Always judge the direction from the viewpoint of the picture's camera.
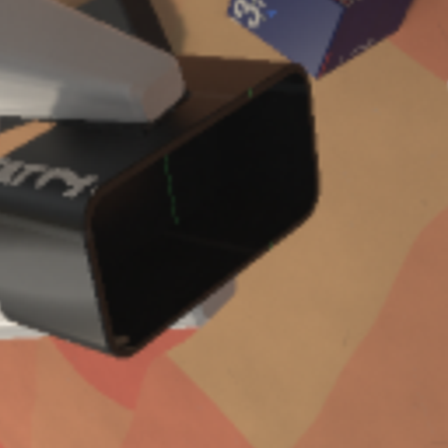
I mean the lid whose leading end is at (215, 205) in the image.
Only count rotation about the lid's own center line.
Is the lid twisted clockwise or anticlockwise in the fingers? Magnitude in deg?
8° clockwise
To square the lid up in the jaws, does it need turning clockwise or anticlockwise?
Anticlockwise
